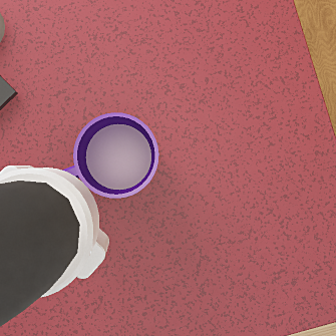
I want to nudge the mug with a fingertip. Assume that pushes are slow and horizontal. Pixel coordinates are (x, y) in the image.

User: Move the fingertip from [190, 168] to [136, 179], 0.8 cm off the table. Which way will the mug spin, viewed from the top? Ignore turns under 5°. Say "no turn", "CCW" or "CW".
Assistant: CW
